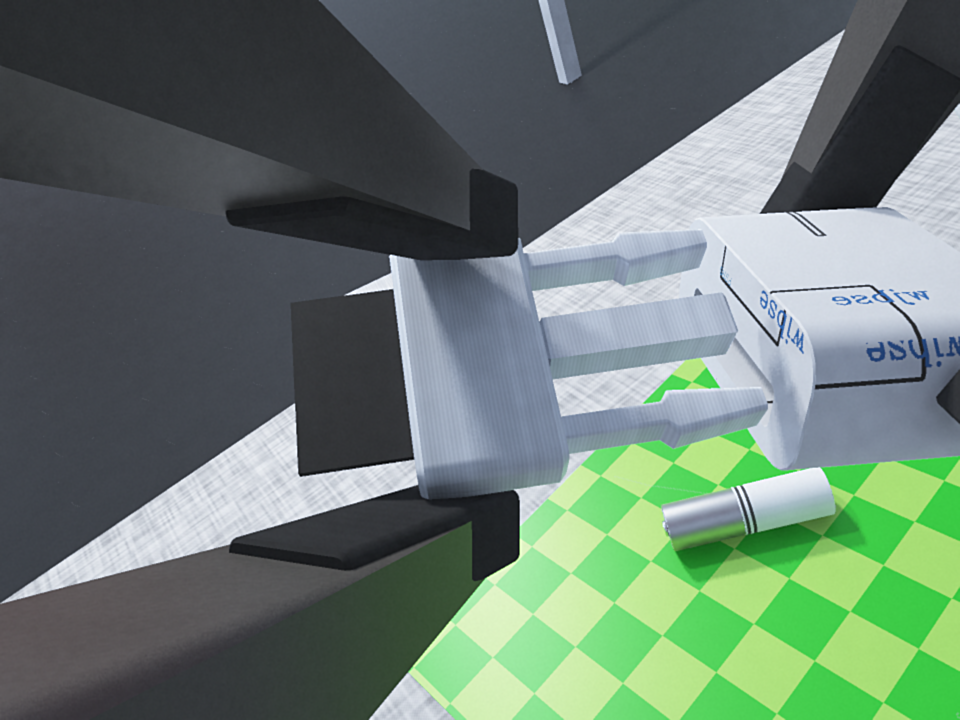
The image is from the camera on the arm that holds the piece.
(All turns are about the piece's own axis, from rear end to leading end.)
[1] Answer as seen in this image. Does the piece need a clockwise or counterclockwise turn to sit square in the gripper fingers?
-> clockwise
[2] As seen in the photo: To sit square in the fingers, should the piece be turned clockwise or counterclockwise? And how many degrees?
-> 31 degrees clockwise
